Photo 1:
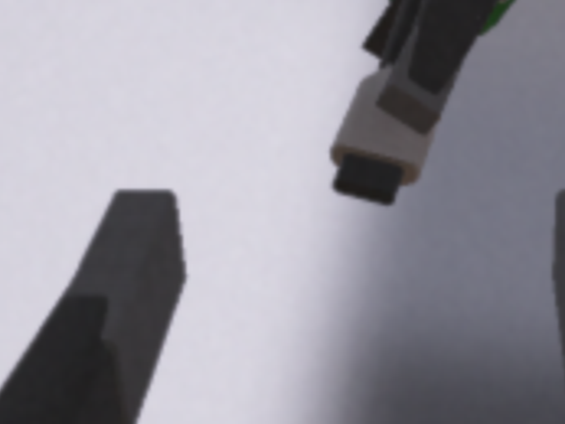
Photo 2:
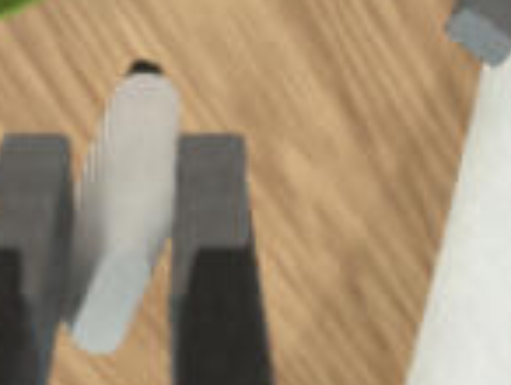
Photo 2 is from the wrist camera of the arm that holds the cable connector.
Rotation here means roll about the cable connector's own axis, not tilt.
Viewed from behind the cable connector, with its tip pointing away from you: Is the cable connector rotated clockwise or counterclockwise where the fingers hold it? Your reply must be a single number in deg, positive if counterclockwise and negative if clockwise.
-22
